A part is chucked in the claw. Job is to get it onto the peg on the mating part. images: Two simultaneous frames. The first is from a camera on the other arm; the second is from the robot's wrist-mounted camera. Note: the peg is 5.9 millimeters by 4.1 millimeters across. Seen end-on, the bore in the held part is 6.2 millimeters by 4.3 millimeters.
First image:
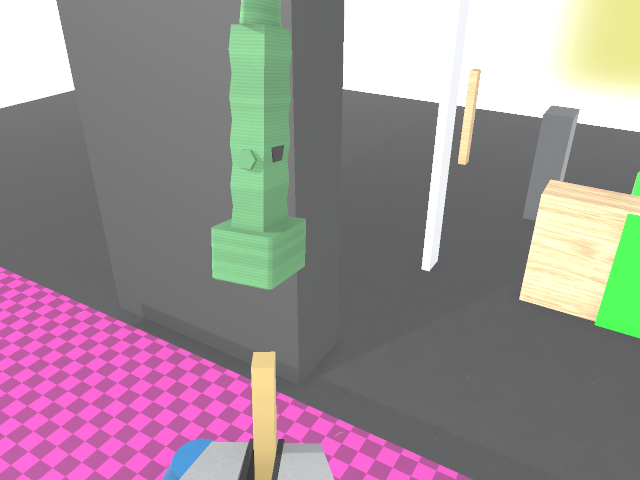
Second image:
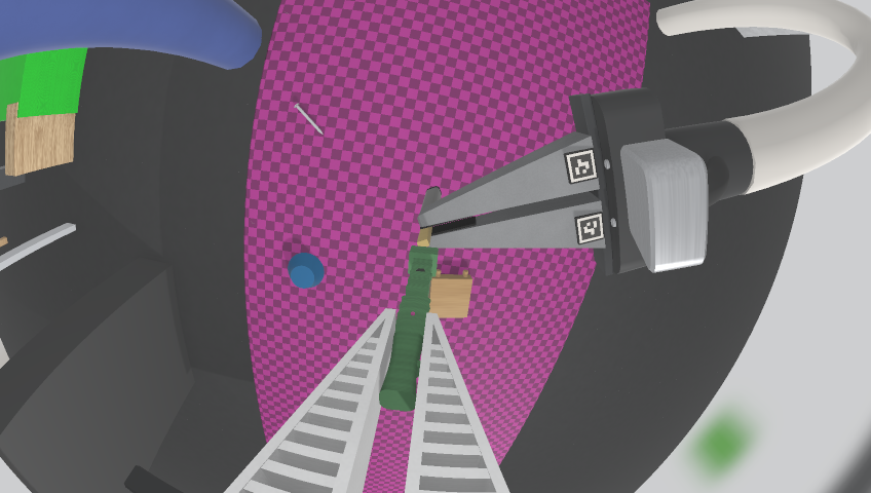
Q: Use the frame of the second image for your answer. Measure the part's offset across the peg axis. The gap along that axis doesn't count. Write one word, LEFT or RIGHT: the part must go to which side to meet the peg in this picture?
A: LEFT
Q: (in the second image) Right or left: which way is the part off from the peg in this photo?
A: It's off to the right.
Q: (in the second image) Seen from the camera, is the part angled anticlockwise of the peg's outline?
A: No
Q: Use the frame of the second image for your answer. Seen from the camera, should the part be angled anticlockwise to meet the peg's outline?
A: Yes
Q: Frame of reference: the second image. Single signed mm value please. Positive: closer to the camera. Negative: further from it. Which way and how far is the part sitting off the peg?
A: 1.0
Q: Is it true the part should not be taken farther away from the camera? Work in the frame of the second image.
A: No
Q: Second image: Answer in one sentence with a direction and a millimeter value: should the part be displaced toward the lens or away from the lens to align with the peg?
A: It should be displaced 1.0 mm away from the lens.
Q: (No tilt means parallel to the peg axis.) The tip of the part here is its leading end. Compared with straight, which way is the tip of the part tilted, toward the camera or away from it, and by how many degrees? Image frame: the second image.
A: Away from the camera, 2°
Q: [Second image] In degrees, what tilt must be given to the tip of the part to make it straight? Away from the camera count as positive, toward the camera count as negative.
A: -2°
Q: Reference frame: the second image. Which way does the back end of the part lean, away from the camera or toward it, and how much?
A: Toward the camera, 2 degrees.
